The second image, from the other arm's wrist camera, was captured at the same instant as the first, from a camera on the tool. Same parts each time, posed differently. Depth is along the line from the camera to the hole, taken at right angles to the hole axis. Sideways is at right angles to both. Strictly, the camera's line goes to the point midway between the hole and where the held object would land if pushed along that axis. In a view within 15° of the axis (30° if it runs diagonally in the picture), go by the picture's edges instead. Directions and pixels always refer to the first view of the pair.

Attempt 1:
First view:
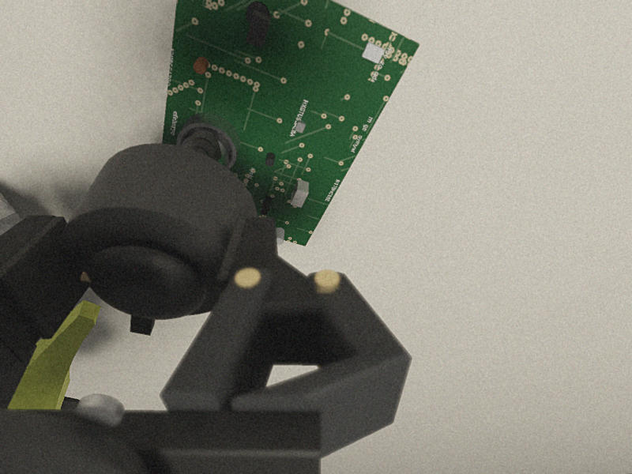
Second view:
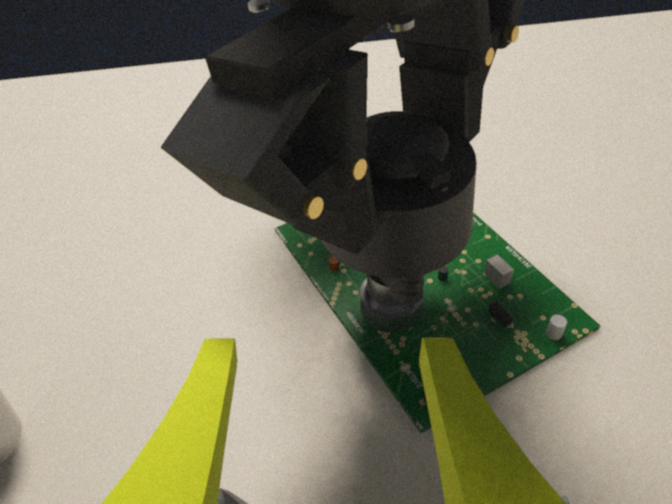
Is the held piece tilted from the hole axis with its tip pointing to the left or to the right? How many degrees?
0 degrees

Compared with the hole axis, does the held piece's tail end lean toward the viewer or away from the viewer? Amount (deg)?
0 degrees

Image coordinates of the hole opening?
(206, 150)

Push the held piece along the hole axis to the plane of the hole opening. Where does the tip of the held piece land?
(207, 150)

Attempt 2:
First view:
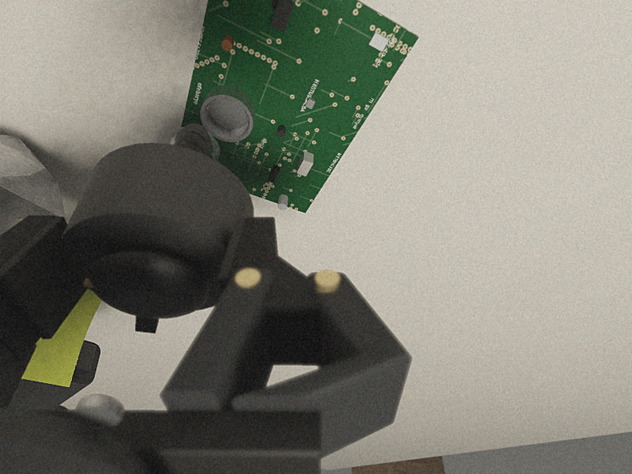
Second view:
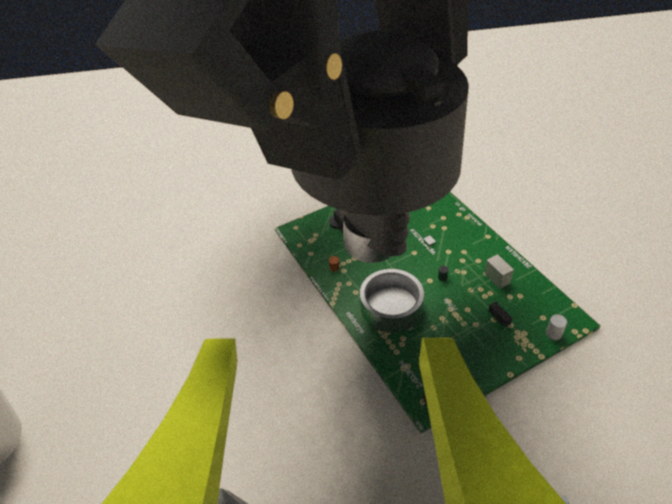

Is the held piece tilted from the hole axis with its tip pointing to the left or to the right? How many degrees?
Left, 3 degrees

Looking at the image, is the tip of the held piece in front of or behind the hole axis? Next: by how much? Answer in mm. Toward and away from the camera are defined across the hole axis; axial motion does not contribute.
In front, 1.2 mm

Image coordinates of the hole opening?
(226, 119)

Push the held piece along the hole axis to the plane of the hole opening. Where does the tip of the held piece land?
(211, 109)
